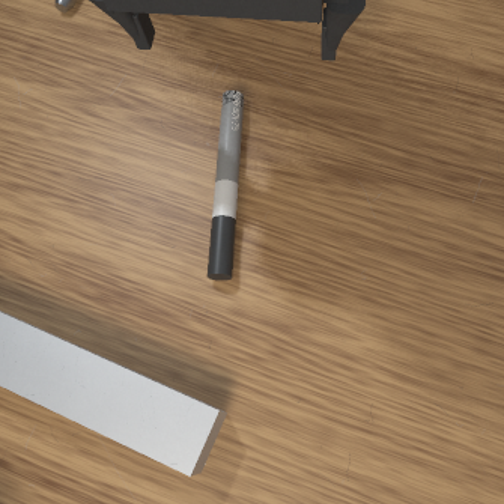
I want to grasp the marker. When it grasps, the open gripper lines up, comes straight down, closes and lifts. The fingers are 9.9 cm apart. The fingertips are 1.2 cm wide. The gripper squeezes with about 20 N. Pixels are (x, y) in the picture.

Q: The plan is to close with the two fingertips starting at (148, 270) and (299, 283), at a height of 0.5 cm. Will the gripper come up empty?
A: No
